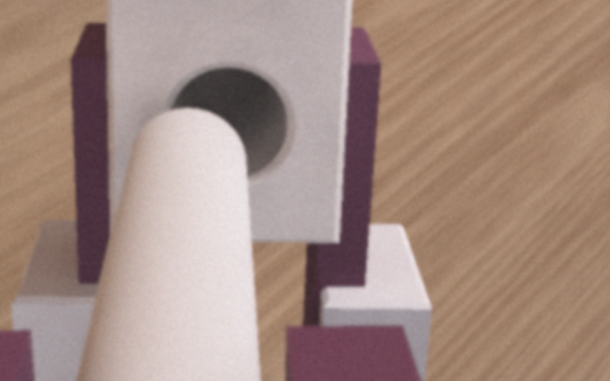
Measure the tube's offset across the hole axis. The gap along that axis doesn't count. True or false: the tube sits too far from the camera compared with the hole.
True

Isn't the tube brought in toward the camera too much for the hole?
No

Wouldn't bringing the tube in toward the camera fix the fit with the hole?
Yes

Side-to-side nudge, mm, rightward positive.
6 mm

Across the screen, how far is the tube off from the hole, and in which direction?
6 mm to the left
